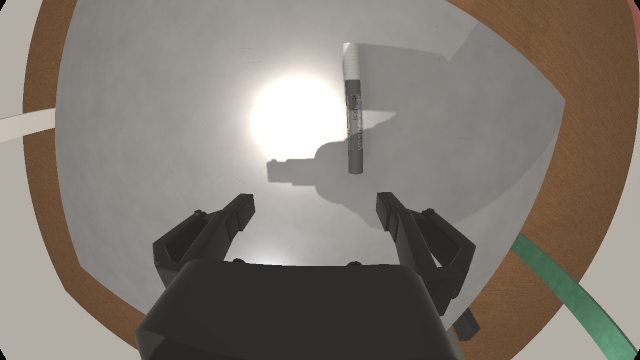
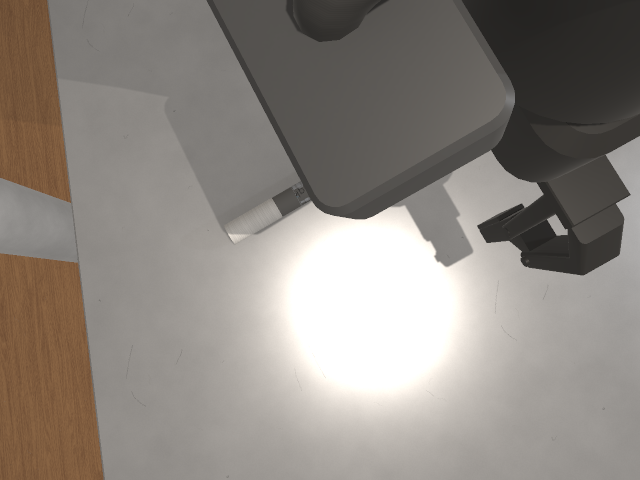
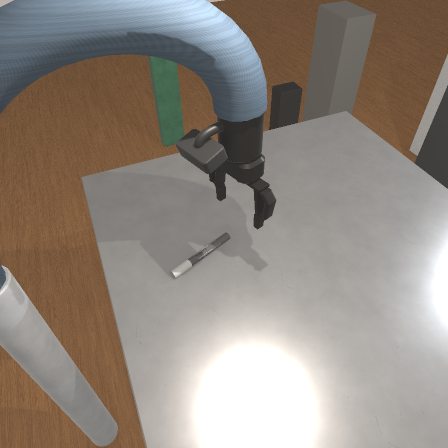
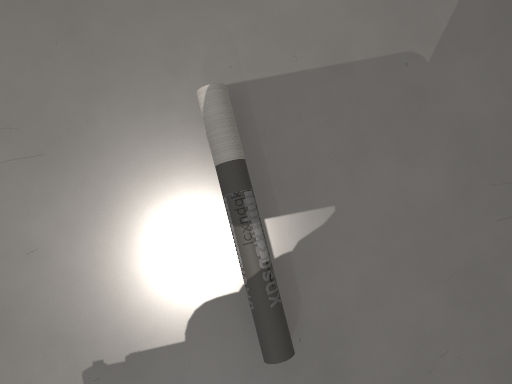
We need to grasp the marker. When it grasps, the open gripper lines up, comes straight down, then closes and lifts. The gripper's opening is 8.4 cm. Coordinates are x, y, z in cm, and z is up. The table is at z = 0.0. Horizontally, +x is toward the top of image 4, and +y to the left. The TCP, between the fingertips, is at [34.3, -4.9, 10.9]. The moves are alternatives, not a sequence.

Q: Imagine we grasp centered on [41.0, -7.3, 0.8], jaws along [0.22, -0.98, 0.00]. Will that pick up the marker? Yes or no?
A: Yes

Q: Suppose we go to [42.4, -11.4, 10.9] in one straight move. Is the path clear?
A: Yes

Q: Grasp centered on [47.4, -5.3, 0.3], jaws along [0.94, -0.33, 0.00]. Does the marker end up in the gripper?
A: No.

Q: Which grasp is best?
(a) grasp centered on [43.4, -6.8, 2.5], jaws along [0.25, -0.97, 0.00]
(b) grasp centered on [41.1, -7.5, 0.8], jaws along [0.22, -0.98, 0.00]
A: (b)

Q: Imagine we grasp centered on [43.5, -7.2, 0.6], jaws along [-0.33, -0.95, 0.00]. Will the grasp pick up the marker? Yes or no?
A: Yes

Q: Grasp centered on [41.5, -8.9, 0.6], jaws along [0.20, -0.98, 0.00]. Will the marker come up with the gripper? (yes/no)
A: yes

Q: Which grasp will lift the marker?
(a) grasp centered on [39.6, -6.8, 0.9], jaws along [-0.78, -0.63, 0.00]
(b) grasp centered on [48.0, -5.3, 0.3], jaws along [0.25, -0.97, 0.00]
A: (b)

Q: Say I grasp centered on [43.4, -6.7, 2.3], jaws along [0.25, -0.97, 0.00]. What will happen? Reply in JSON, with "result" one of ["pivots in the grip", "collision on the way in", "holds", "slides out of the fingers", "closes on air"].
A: {"result": "closes on air"}

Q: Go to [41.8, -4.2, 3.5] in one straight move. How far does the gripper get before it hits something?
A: All the way

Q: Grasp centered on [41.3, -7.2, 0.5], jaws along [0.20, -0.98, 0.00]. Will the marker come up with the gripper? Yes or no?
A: Yes

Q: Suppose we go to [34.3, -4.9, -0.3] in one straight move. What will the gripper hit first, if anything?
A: The marker
